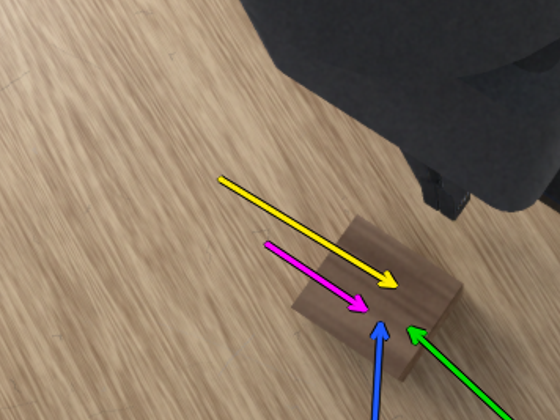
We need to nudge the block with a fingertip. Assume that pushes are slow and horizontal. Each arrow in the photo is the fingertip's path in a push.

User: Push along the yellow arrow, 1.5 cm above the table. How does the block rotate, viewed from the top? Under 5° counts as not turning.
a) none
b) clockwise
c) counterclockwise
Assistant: b
